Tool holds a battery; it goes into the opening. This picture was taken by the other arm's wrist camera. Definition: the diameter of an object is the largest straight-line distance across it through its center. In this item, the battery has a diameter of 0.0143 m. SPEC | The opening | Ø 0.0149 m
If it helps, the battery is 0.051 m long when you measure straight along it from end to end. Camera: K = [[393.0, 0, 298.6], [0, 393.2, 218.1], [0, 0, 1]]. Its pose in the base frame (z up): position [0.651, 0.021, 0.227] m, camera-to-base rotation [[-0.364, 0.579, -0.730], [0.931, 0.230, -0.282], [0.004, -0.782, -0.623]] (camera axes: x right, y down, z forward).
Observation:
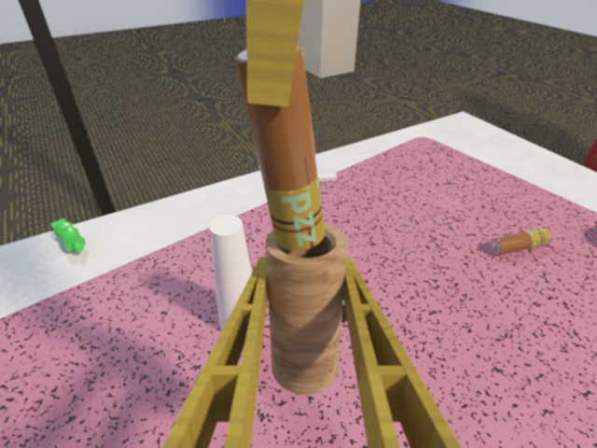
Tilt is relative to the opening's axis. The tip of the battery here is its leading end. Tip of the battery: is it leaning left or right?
Right.
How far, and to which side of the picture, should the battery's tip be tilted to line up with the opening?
8° to the left
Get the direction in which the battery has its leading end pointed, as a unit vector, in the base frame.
[-0.02, 0.14, -0.99]
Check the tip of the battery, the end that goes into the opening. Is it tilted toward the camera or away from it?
Away from it
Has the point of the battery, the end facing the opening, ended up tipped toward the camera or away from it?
Away from it
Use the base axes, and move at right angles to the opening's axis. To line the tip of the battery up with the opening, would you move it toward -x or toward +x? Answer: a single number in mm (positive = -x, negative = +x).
1
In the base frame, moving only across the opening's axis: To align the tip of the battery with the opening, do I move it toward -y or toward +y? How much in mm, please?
+y, 2 mm
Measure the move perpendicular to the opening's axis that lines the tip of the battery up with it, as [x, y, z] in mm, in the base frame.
[-0.7, 1.6, 0.0]
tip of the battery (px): (300, 235)
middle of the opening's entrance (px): (306, 240)
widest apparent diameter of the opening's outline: 52 px
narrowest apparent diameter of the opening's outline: 28 px
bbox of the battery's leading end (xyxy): [275, 219, 324, 251]
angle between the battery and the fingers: 18 degrees
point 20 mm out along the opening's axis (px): (306, 176)
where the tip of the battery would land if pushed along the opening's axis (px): (299, 241)
